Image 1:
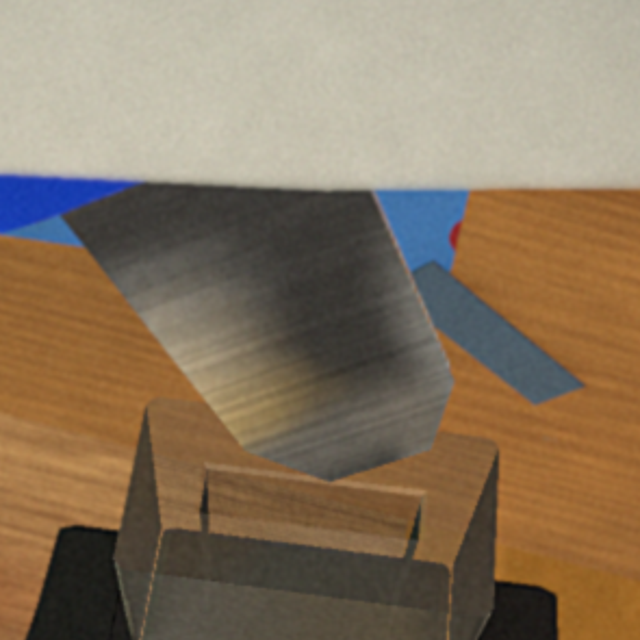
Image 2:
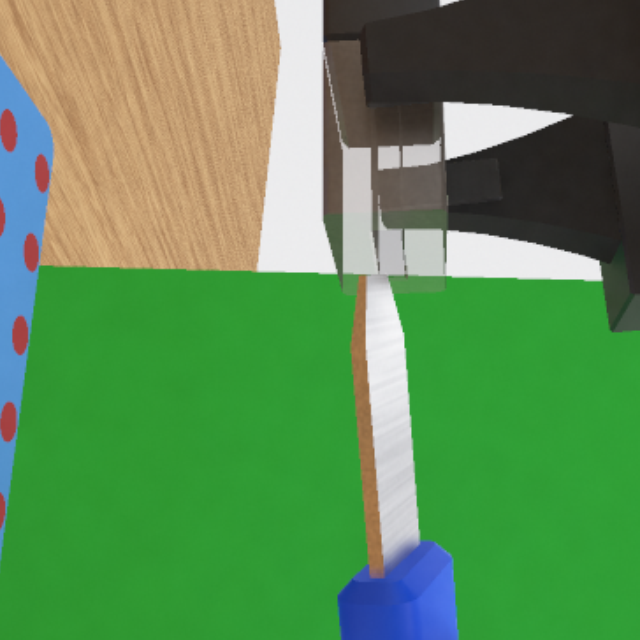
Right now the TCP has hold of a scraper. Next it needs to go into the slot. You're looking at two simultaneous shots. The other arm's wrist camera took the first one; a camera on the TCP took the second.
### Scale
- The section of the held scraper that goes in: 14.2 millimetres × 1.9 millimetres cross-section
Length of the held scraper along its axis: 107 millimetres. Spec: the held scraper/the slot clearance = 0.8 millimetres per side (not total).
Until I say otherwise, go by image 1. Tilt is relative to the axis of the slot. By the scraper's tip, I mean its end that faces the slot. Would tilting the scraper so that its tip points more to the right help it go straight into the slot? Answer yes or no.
no
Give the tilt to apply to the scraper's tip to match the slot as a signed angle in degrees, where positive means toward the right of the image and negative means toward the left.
-21°
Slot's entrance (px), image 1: (311, 501)
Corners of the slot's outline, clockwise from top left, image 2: (371, 231), (401, 230), (405, 279), (379, 280)
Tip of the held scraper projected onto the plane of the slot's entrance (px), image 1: (372, 486)
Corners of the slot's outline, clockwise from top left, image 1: (206, 466), (422, 494), (419, 537), (199, 508)
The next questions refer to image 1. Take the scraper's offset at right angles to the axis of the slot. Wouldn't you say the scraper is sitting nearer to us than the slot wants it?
No
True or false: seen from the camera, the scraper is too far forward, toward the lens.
False
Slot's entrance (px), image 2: (389, 257)
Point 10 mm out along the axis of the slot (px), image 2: (391, 332)
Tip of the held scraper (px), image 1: (378, 460)
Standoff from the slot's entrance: 4.0 mm
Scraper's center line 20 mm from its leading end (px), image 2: (386, 438)
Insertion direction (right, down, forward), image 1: [0.00, 0.51, 0.86]
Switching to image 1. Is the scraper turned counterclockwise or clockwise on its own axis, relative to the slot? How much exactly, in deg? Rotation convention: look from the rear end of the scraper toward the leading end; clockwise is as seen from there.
17 deg counterclockwise
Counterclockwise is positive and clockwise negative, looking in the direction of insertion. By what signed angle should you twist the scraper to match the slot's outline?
-17°
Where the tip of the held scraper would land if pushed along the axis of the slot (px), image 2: (373, 244)
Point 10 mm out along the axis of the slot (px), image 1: (319, 432)
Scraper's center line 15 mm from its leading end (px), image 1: (310, 348)
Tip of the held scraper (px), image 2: (373, 274)
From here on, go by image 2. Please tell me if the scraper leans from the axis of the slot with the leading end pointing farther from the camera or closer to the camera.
Closer
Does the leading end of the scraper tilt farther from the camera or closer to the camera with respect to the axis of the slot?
Closer
